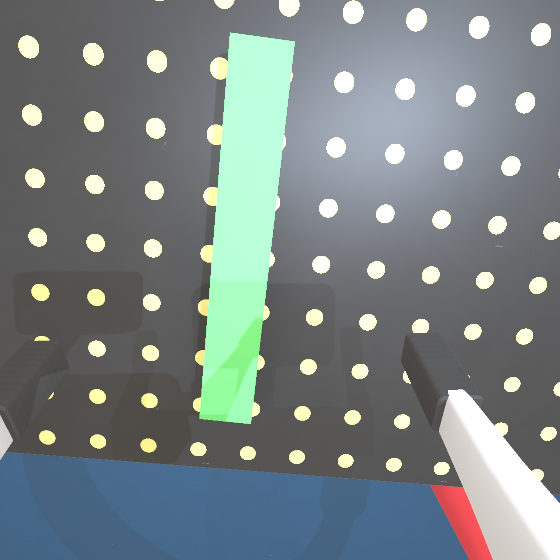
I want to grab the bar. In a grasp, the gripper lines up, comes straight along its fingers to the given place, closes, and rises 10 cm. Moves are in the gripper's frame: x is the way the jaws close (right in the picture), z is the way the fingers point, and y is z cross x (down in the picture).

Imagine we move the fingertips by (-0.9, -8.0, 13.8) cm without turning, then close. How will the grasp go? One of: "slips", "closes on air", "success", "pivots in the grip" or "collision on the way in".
closes on air
